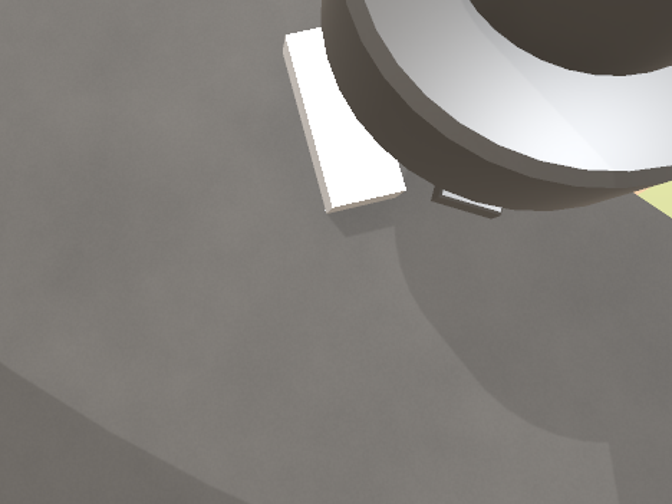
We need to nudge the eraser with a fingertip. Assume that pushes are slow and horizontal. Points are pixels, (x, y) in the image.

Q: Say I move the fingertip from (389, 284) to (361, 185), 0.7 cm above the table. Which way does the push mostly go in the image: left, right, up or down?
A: up

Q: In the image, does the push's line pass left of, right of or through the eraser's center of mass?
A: Through it

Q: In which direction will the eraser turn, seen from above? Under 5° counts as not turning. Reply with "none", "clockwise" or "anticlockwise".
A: none
